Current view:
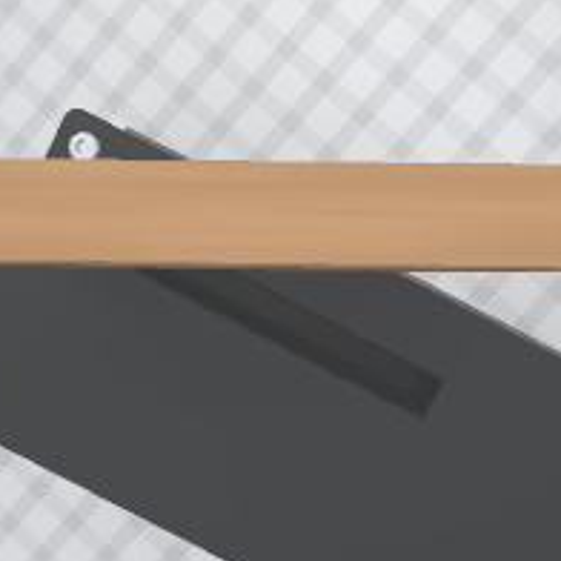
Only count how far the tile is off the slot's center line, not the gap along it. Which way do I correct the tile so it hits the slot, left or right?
left

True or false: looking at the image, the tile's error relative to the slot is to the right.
True

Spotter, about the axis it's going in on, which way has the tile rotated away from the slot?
Counterclockwise

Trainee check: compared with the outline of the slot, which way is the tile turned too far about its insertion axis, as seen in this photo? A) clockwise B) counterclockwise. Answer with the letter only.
B

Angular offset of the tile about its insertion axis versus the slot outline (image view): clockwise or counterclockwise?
counterclockwise

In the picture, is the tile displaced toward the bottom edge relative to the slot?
No

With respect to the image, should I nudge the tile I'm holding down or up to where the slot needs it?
down

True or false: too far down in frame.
False
